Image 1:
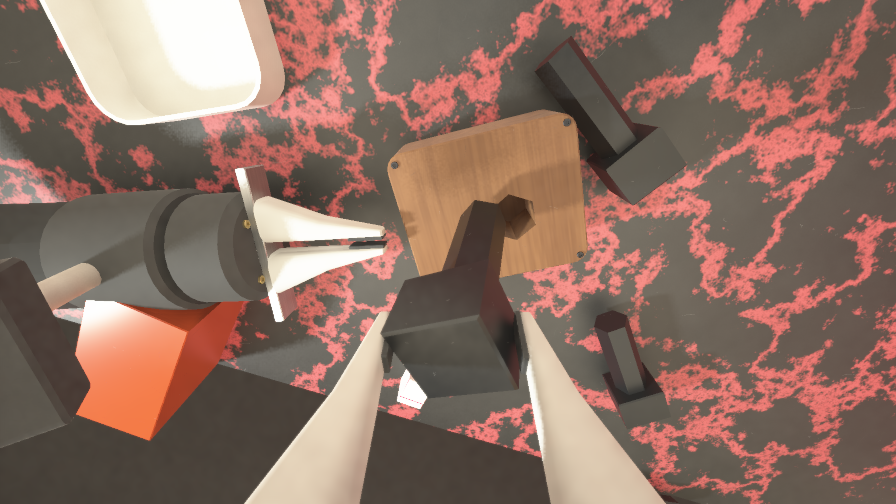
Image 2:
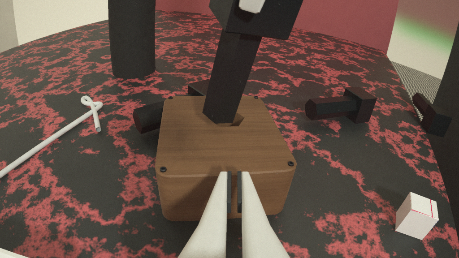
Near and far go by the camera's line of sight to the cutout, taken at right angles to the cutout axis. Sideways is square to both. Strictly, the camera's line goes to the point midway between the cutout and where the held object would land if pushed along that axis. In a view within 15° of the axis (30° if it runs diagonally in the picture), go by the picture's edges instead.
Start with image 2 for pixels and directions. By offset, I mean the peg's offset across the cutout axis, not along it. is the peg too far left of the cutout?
yes
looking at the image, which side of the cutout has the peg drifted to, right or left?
left
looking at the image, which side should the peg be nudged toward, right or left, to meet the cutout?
right
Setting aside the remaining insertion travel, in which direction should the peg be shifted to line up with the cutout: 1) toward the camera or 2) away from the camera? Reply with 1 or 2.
2
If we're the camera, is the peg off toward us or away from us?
toward us
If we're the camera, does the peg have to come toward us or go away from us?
away from us
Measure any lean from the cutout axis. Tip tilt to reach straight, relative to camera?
11° toward the camera.
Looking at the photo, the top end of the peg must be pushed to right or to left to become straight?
left
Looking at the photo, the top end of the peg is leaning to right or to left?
right
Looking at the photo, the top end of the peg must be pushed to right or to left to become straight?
left
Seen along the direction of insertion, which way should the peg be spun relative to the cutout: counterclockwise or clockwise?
It should be spun clockwise.
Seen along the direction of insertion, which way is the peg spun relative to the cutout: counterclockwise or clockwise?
It's spun counterclockwise.
